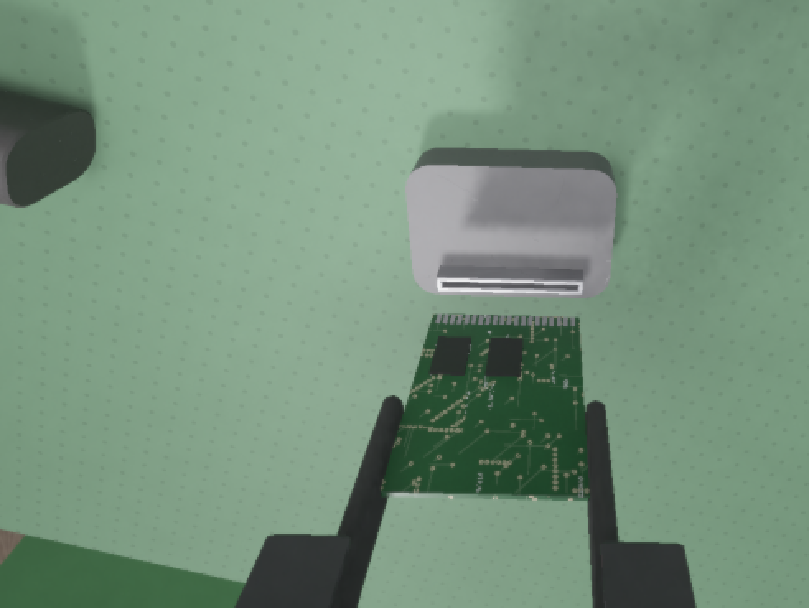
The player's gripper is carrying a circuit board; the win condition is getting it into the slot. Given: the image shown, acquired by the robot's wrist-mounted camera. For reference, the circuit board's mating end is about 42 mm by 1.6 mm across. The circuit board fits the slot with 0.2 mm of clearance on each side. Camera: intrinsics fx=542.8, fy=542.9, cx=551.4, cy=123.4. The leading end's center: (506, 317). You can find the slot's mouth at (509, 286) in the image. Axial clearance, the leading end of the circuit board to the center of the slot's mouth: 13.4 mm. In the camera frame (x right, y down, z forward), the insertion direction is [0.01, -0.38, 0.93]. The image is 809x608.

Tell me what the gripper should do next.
It's lined up and straight, so slide it straight in.
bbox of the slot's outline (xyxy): [441, 282, 578, 290]
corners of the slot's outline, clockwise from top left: (441, 282), (578, 285), (577, 290), (442, 287)
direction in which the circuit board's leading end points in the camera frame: [0.01, -0.38, 0.93]
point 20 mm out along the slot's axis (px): (504, 333)
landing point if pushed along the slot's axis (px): (510, 286)
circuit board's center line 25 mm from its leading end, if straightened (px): (497, 389)
